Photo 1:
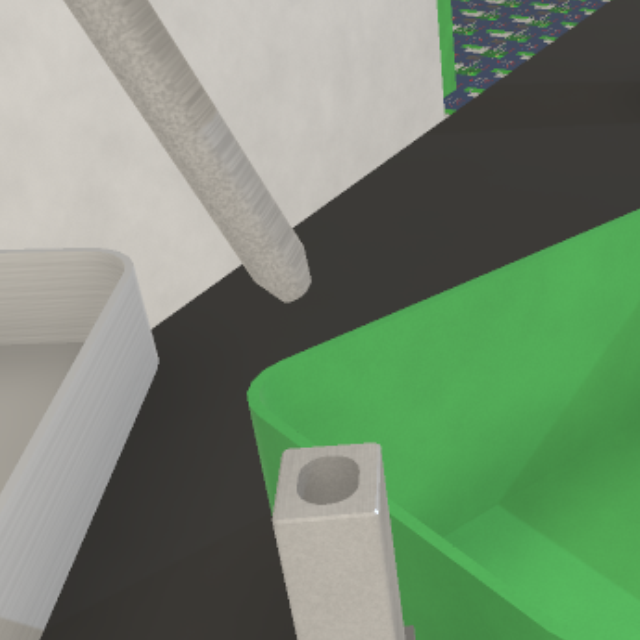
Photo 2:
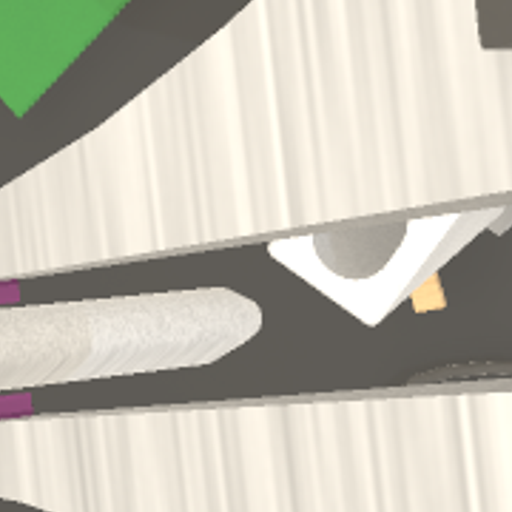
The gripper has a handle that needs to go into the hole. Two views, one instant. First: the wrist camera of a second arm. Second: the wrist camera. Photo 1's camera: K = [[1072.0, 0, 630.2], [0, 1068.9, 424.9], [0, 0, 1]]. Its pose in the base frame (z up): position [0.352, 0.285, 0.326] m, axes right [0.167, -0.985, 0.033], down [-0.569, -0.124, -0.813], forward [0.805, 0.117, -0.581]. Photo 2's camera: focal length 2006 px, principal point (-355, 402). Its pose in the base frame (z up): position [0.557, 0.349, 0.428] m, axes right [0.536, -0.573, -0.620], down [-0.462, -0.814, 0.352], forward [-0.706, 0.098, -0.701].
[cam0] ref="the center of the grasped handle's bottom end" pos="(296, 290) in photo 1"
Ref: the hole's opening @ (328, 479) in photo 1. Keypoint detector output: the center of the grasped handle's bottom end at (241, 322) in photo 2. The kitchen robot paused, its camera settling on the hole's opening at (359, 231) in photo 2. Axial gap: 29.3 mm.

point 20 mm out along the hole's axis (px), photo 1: (307, 356)
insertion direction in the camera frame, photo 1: [-0.03, 0.81, 0.58]
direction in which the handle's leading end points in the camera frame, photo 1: [0.34, 0.73, 0.60]
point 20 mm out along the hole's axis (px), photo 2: (281, 292)
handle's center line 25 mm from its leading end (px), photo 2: (39, 345)
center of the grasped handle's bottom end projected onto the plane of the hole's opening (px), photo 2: (360, 229)
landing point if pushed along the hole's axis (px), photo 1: (328, 478)
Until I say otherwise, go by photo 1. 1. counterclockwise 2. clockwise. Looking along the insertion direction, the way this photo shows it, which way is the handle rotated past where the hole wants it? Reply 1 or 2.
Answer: 2
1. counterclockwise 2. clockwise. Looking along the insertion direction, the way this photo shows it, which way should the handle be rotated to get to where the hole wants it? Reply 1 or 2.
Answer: 1
